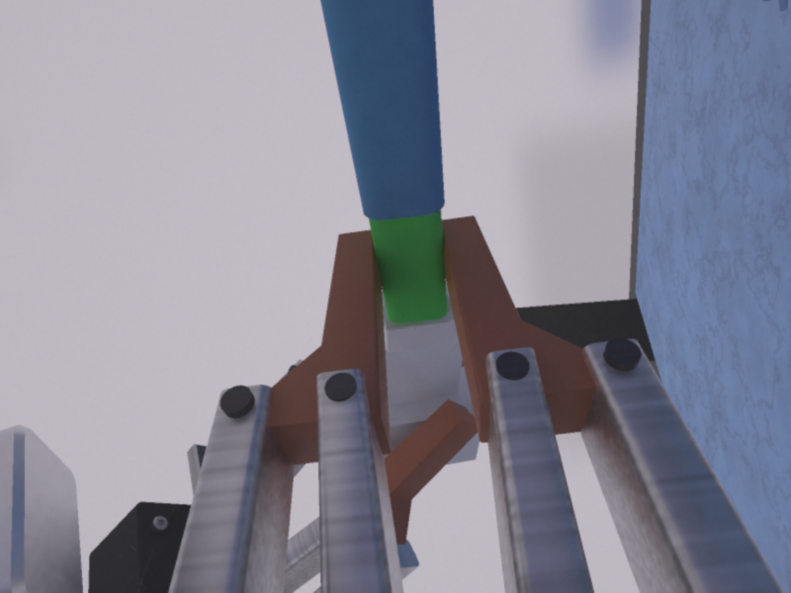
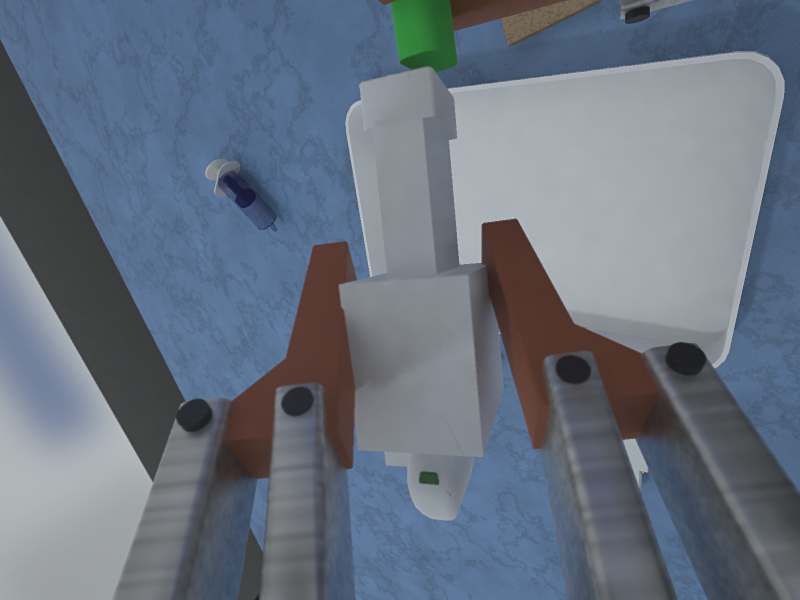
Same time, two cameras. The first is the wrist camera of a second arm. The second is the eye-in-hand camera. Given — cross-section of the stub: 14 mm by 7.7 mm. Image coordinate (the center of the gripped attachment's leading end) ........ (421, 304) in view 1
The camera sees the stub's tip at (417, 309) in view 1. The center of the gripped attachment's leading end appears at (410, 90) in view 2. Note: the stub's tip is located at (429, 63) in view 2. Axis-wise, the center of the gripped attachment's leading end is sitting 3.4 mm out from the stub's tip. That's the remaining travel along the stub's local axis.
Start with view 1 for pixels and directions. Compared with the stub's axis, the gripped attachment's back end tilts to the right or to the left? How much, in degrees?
Left, 5.6°
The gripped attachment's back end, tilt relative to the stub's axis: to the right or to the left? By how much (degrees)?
Left, 5.6°
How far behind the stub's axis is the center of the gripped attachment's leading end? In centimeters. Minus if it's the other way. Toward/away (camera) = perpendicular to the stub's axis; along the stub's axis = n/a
+0.51
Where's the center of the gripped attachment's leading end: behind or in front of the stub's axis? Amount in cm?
Behind, 0.51 cm
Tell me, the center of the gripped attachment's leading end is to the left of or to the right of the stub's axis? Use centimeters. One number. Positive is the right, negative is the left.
+0.11
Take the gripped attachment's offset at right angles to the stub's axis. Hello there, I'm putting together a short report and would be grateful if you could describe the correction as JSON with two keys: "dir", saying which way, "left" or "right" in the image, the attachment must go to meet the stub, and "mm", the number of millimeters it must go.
{"dir": "left", "mm": 1.1}
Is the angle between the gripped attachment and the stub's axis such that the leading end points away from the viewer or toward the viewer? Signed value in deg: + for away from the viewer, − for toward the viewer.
-1.3
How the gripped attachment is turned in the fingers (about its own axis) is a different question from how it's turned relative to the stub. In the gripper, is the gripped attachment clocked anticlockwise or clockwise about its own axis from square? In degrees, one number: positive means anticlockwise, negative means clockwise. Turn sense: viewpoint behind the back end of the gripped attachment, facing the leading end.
+16.4
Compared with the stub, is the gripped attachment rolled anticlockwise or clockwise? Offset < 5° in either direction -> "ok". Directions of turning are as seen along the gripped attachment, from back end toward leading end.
Clockwise
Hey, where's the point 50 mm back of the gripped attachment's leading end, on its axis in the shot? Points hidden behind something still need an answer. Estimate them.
(418, 412)
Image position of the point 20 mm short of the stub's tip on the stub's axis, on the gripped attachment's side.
(424, 362)
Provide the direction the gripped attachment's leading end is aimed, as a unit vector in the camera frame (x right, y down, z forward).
[-0.03, -0.72, -0.70]
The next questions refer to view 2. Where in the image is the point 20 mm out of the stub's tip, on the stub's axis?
(444, 172)
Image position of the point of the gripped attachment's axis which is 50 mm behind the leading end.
(433, 341)
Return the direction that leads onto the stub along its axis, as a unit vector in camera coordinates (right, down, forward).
[-0.16, -0.97, -0.19]
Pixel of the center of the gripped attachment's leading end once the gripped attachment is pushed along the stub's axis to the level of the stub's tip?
(407, 71)
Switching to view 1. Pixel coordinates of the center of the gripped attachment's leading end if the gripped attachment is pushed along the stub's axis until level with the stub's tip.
(419, 294)
